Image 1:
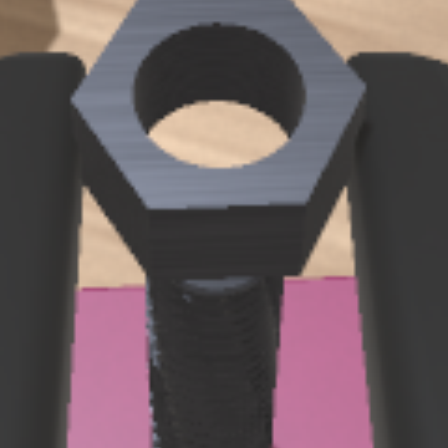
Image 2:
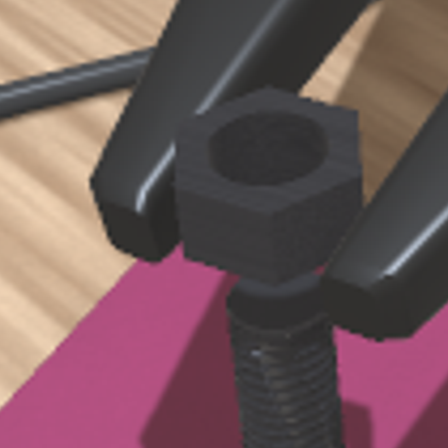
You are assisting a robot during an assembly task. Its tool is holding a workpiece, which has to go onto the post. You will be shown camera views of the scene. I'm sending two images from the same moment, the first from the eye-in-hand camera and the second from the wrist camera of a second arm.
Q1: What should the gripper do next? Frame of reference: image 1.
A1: Move the workpiece 0.6 mm further from the camera. Then push it straight on.
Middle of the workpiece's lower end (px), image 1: (217, 170)
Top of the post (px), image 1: (215, 228)
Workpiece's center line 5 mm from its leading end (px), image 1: (218, 114)
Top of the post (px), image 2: (278, 296)
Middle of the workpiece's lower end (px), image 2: (275, 222)
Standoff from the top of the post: 6.6 mm
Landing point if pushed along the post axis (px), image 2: (282, 291)
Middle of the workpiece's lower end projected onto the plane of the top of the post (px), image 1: (216, 238)
